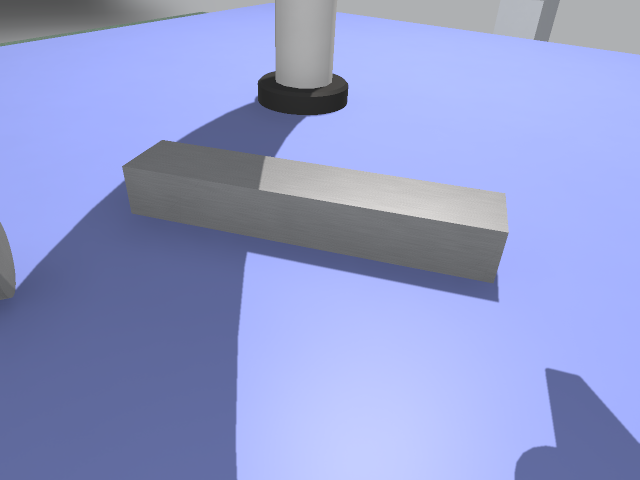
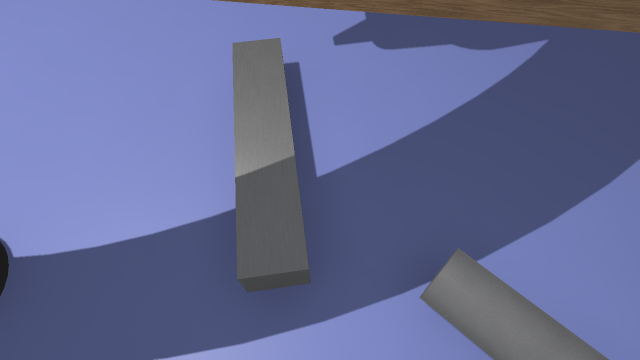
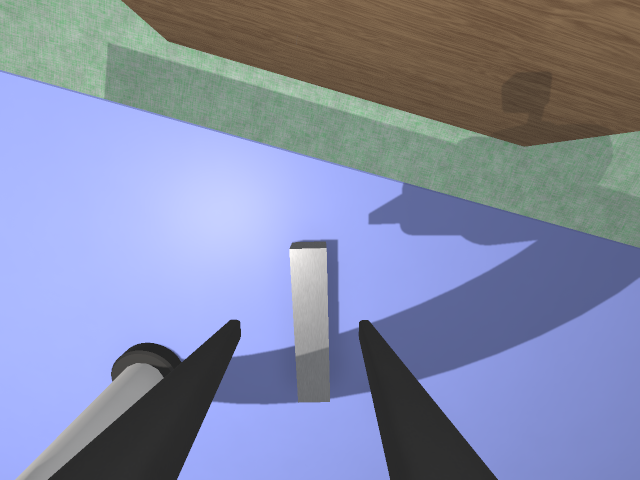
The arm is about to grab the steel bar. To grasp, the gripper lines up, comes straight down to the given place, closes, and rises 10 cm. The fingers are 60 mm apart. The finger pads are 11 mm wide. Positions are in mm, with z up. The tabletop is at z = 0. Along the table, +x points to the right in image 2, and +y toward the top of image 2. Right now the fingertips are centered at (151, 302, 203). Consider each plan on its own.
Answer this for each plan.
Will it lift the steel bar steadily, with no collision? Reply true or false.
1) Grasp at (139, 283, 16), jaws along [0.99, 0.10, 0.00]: false
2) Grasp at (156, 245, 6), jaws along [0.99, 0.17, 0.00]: false
